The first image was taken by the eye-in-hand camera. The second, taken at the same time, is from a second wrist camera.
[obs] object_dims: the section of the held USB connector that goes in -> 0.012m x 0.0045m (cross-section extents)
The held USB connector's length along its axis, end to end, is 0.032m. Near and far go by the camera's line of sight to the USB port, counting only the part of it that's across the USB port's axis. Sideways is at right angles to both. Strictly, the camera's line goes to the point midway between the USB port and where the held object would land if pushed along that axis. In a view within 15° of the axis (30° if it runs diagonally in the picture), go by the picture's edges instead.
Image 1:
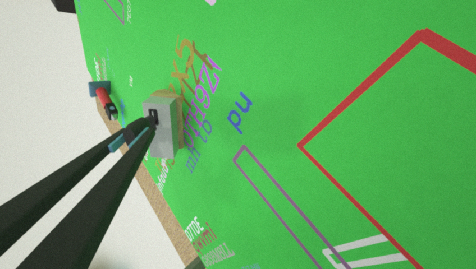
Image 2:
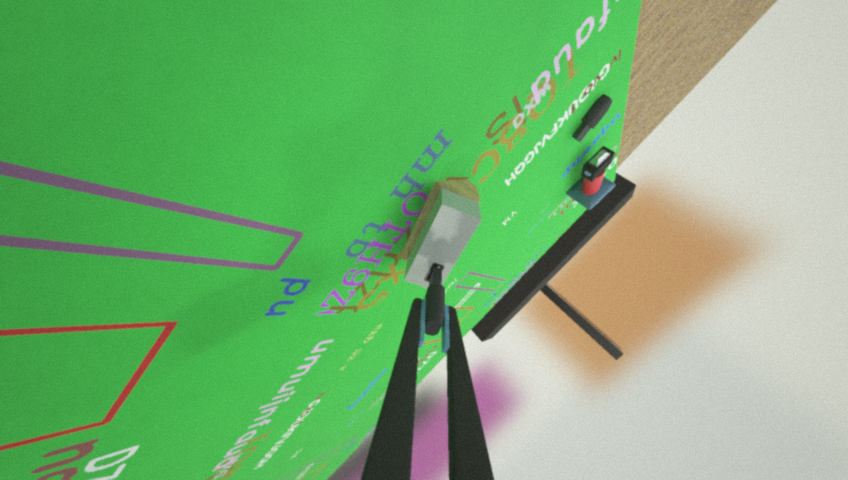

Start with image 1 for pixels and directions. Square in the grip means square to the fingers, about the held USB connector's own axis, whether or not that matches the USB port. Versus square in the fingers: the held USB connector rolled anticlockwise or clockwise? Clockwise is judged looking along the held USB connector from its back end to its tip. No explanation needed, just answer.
anticlockwise

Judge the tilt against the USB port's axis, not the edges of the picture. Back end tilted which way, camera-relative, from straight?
Toward the camera.

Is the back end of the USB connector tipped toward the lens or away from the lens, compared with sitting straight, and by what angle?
Toward the lens, 4°

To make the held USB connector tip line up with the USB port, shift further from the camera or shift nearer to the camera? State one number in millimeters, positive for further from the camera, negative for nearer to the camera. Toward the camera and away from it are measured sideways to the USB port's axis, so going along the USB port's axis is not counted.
-2

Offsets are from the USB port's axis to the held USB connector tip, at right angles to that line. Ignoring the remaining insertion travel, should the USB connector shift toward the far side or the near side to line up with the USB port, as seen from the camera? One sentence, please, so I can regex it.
It should shift toward the near side.

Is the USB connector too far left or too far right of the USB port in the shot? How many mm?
Right, 2 mm

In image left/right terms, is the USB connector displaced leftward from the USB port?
No

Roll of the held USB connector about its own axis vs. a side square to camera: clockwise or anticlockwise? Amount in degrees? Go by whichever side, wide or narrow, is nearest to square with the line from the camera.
28° clockwise

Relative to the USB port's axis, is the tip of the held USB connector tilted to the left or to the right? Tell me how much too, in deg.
6° right

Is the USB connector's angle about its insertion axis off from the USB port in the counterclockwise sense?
Yes.

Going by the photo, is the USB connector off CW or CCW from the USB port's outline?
It's off 11° CCW.
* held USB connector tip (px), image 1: (152, 122)
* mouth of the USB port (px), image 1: (153, 117)
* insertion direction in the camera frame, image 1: [-0.02, -0.48, 0.88]
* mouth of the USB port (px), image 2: (434, 273)
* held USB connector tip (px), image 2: (435, 274)
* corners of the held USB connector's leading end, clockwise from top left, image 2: (433, 266), (442, 268), (437, 282), (429, 281)
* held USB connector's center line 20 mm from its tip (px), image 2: (434, 305)
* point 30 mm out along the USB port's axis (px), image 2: (433, 315)
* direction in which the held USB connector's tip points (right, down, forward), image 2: [0.07, -0.67, 0.74]
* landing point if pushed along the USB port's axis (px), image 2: (435, 269)
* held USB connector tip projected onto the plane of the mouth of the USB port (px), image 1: (154, 120)
